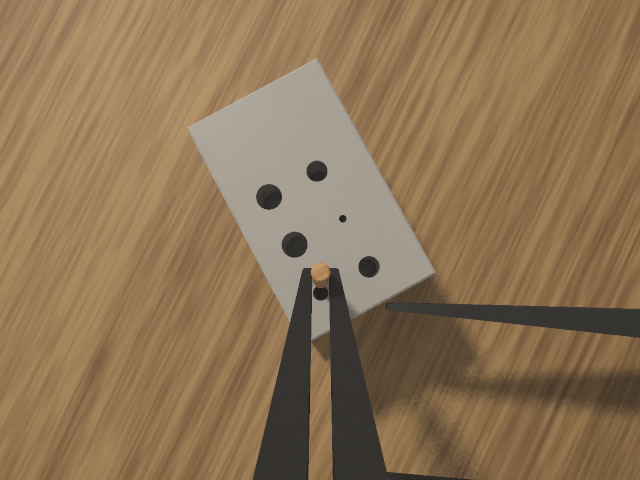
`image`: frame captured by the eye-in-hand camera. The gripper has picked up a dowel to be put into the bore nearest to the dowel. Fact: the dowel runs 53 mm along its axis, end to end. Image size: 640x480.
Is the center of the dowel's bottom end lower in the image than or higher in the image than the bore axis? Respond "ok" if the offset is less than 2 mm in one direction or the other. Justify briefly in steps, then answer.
Tip at [320, 280], bore at [320, 293]
Gap along the axis ≈ 1.1 mm
Pushed straight in, it lands at [320, 280]
Its miss has a component of 12.2 px toward the top of the picture
Scale that way ≈ 3.33 px/mm
Offset = 12.2 / 3.33 = 3.7 mm
So: higher
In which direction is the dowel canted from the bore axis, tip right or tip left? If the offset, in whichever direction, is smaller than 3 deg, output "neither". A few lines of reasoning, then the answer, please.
Tip at [320, 280]
50 mm back along its center line: [320, 272]
If it were straight, that would be at [314, 278]
The difference has a component of 5.9 px right
At about 4.42 px/mm, that's 5.9 / 4.42 = 1.3 mm
Its rear end leans asin(1.3 / 50) = 1° that way, so its tip points left
So: neither
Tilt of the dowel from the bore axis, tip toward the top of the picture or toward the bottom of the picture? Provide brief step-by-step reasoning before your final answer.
Tip at [320, 280]
50 mm back along its center line: [320, 272]
If it were straight, that would be at [314, 278]
The difference has a component of 5.8 px toward the top of the picture
At about 4.43 px/mm, that's 5.8 / 4.43 = 1.3 mm
Its rear end leans asin(1.3 / 50) = 1° that way, so its tip points toward the bottom of the picture
So: down
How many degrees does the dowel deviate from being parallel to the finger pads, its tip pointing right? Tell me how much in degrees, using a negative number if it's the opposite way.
0
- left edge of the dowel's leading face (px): [313, 280]
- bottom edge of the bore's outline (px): [320, 300]
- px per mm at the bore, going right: 3.3
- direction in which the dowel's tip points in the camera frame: [0.00, 0.11, 0.99]
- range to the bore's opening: 20.5 cm
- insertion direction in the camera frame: [0.03, 0.08, 1.00]
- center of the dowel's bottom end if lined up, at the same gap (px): [320, 293]
